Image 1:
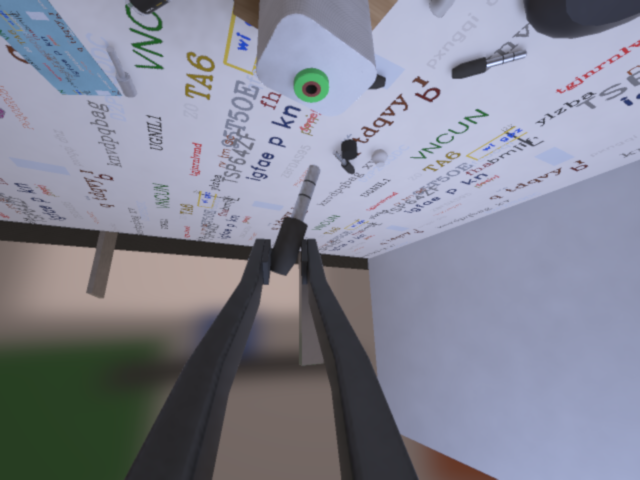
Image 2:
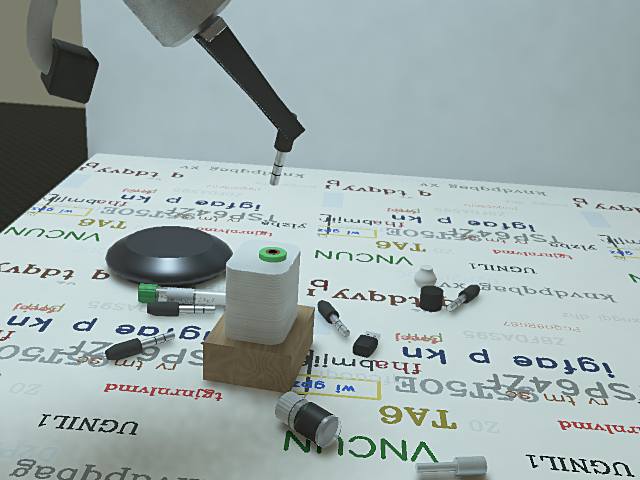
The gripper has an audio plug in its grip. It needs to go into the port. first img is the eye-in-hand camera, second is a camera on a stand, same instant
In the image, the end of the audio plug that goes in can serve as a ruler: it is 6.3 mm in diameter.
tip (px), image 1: (315, 167)
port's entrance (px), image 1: (311, 89)
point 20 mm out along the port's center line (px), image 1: (312, 119)
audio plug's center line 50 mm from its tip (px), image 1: (281, 262)
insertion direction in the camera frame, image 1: [-0.03, -0.95, 0.30]
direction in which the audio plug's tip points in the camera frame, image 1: [0.30, -0.93, 0.23]
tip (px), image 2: (273, 184)
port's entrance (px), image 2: (272, 251)
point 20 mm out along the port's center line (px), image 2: (274, 225)
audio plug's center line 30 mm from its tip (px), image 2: (282, 147)
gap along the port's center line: 50 mm
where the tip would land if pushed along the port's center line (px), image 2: (270, 251)
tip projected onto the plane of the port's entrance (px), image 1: (313, 87)

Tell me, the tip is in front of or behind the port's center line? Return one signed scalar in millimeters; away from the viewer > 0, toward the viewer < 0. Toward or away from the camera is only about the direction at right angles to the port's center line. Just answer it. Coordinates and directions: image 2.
1

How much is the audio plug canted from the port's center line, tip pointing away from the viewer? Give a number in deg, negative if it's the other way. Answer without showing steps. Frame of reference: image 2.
16.6

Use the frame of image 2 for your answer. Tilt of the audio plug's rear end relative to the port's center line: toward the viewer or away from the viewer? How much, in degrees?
toward, 16.6°
